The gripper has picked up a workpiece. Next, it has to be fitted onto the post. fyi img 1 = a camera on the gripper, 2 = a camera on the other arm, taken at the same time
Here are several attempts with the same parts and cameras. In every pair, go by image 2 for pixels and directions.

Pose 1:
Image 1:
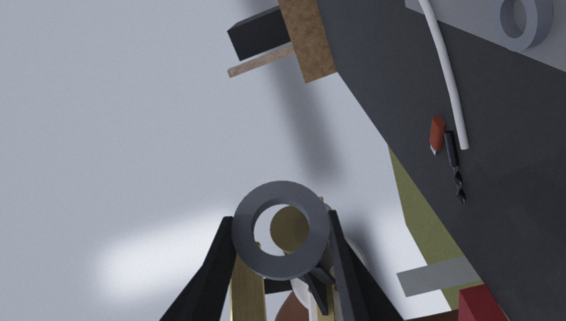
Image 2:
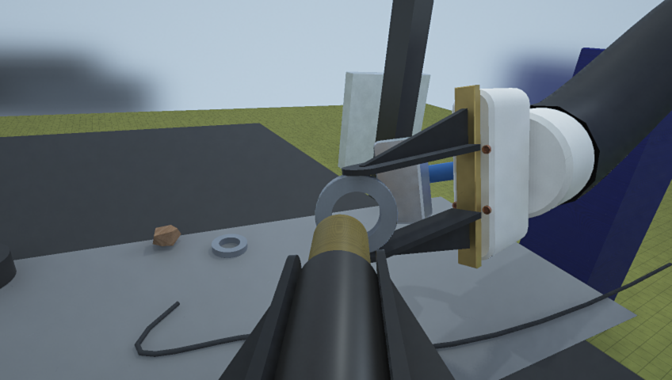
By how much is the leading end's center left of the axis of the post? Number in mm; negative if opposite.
-6.1

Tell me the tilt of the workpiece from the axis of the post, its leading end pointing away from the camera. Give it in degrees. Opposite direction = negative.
-9

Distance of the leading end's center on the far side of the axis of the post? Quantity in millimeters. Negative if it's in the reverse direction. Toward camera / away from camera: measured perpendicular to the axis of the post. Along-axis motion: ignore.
-0.6

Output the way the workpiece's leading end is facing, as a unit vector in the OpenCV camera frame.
[-0.02, 0.19, -0.98]

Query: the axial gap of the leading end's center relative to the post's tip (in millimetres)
19.7

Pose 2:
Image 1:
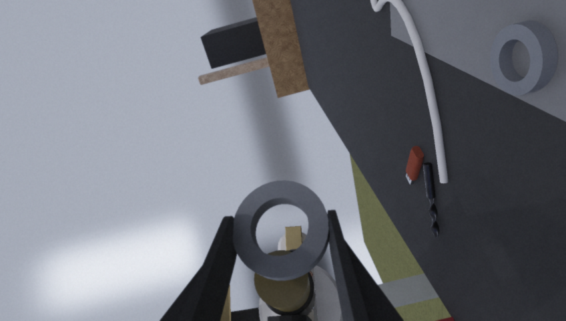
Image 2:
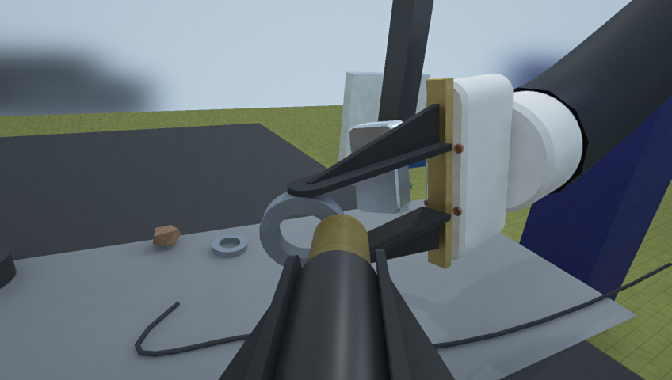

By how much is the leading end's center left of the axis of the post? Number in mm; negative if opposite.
14.1

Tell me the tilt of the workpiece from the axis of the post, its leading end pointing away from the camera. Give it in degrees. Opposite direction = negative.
6

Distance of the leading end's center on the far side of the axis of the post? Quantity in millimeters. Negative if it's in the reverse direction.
5.7

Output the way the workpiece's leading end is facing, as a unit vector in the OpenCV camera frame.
[-0.03, 0.44, -0.90]

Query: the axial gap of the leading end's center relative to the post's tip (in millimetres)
8.4
